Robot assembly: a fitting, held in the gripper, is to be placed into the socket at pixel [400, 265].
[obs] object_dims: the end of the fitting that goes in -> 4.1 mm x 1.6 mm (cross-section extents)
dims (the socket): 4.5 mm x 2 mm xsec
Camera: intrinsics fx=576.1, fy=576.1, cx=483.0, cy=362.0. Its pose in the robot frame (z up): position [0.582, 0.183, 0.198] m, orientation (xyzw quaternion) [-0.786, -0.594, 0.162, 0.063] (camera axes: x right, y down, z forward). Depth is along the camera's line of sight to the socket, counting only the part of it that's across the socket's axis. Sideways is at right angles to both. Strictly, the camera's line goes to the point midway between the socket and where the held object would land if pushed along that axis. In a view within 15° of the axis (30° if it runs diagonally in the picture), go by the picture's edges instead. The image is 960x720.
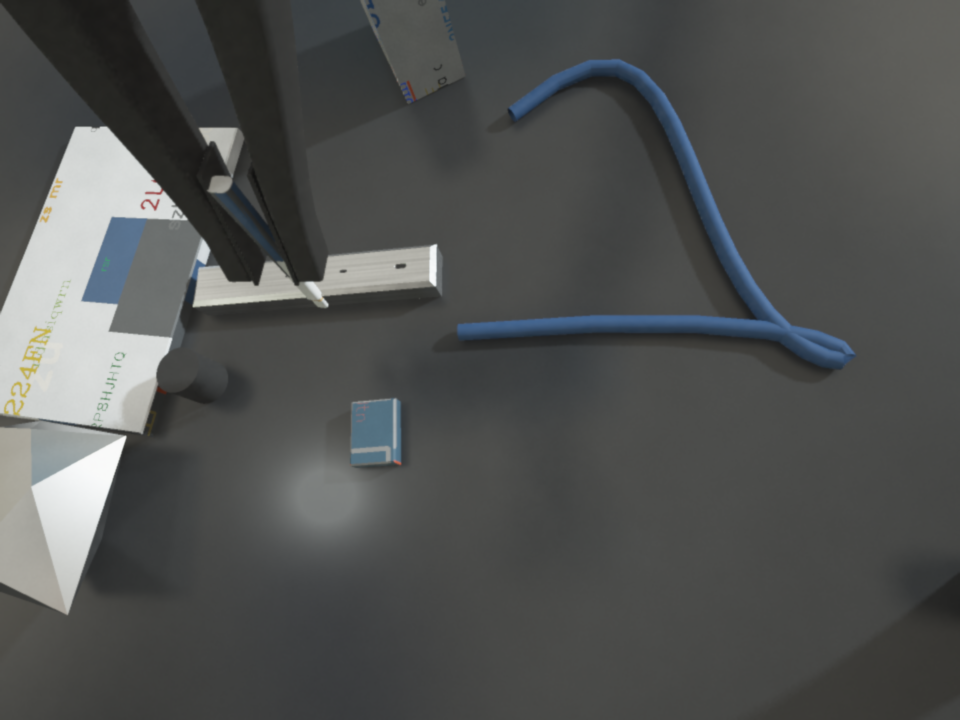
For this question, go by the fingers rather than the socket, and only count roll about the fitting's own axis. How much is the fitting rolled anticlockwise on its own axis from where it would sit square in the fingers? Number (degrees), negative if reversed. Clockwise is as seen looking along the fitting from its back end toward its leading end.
-13
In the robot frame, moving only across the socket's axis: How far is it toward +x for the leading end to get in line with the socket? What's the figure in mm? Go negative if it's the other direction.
-18.1
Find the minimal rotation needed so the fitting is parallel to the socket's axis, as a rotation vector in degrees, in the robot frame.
[2, 6, 0]
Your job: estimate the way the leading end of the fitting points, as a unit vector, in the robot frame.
[0.11, -0.04, -0.99]
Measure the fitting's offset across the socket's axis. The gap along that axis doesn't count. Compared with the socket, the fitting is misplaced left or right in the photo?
Left
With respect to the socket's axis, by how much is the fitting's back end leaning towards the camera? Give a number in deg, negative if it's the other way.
-5
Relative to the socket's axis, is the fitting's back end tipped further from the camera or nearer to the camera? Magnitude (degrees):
further, 5°
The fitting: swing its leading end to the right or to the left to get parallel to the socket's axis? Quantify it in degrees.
right, 5°
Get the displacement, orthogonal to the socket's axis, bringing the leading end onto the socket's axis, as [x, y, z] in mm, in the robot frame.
[-18.1, 24.1, 0.0]
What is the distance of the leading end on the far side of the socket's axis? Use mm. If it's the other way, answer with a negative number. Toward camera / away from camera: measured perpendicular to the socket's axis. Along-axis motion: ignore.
-5.4
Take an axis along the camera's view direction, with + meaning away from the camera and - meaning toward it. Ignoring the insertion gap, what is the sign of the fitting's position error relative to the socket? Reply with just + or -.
-
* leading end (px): [322, 305]
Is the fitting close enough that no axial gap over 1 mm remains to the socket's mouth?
no
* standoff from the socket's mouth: 21.6 mm
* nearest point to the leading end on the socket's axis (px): [380, 237]
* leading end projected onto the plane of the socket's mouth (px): [348, 327]
